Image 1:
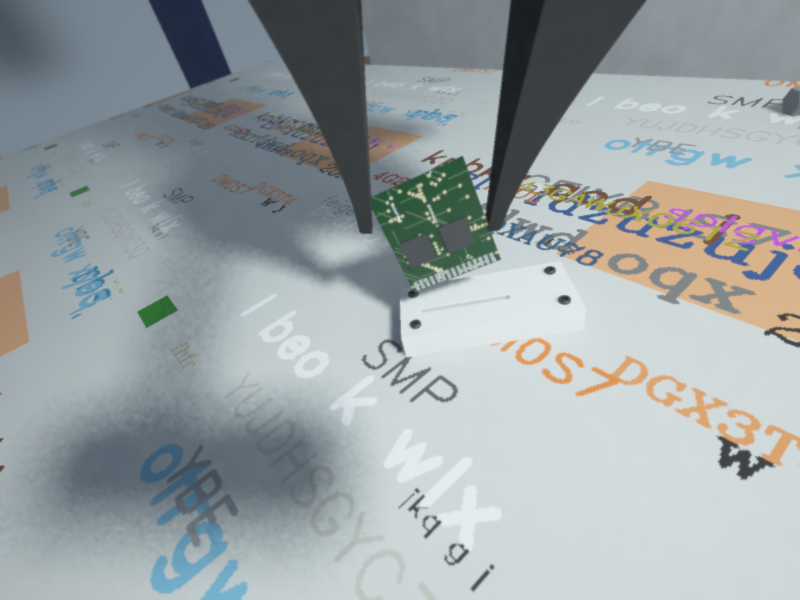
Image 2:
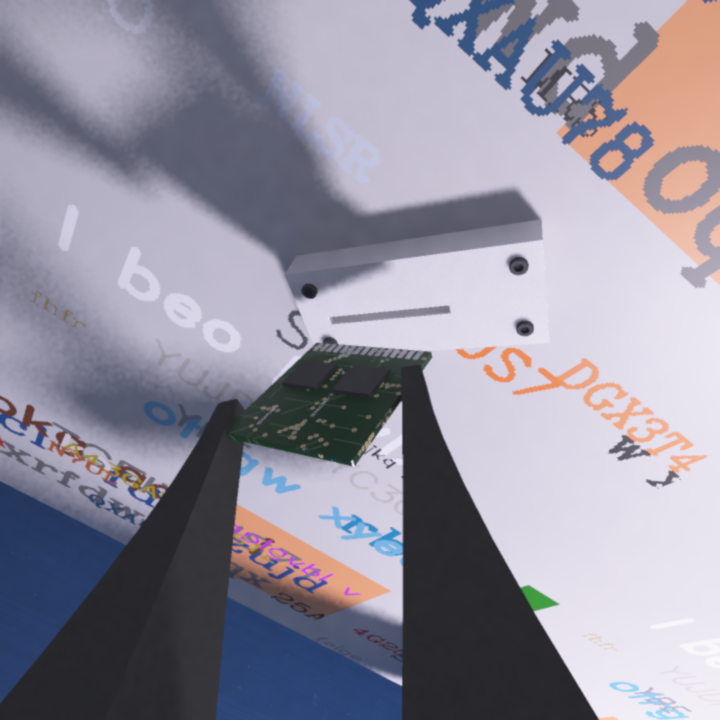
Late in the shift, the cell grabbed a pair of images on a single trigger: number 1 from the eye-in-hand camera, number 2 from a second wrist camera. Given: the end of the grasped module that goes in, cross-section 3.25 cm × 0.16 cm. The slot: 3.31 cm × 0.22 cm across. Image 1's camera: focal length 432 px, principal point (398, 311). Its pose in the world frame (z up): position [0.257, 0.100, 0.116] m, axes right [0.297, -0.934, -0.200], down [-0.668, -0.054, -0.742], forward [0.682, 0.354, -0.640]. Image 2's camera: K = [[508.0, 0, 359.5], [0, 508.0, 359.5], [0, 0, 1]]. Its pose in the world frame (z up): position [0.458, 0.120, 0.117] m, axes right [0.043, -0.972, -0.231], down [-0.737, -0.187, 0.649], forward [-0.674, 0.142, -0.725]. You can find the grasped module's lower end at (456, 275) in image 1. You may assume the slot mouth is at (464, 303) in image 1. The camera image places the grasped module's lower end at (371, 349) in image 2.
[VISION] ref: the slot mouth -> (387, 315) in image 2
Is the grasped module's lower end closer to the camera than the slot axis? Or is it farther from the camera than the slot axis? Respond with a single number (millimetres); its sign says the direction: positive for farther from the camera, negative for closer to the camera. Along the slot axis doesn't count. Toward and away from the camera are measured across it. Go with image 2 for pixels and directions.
1.0
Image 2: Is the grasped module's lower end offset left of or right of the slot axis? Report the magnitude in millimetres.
1.1 mm left
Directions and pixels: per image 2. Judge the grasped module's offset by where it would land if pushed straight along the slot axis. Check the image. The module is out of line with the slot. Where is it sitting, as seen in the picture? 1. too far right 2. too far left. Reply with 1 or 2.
2
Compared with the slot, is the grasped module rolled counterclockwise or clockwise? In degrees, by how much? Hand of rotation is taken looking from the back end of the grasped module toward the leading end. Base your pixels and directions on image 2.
0°
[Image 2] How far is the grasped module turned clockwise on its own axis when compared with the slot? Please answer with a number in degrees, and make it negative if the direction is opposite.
0
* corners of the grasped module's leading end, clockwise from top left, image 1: (414, 290), (500, 257), (501, 260), (414, 293)
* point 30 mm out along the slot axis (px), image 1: (455, 234)
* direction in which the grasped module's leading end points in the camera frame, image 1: [0.42, 0.77, 0.48]
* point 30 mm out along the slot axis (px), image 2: (360, 394)
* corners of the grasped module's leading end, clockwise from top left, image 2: (316, 342), (431, 351), (432, 357), (318, 347)
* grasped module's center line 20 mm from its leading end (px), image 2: (329, 396)
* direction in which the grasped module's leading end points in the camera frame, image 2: [0.47, -0.53, 0.70]
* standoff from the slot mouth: 13.5 mm
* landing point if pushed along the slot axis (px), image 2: (382, 316)
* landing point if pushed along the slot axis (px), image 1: (460, 304)
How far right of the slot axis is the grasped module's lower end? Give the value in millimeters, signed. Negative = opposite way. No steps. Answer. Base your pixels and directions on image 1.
-1.4
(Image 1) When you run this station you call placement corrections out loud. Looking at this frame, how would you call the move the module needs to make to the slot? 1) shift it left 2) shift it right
2
